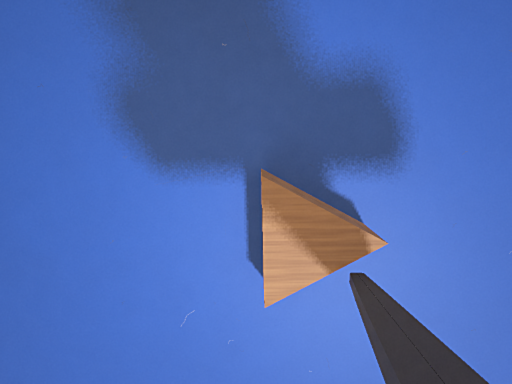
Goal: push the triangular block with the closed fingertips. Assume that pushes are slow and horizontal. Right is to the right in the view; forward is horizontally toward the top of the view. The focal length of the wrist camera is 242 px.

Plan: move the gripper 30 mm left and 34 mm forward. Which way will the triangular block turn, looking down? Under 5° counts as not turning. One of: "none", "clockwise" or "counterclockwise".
counterclockwise
